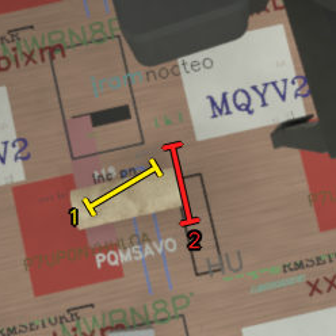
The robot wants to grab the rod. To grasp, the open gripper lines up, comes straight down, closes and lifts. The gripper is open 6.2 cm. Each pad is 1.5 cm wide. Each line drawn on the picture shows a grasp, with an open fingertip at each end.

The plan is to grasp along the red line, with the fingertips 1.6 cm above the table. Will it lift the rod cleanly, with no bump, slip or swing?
Yes
